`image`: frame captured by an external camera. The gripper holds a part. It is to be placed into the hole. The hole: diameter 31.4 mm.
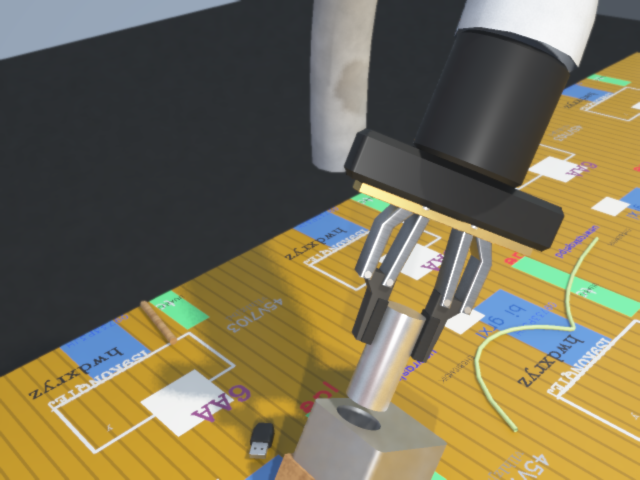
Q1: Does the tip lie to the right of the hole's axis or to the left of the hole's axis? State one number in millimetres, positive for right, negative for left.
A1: 0.2
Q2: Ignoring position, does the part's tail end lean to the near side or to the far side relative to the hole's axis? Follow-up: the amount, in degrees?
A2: 1 degree to the far side
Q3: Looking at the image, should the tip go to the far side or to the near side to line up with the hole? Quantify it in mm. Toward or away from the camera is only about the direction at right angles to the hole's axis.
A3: 0.1 mm to the near side
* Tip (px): (366, 399)
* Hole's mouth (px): (358, 417)
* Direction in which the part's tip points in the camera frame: [-0.37, 0.92, 0.14]
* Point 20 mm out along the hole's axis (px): (370, 390)
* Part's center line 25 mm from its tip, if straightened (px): (380, 366)
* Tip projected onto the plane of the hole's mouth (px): (359, 417)
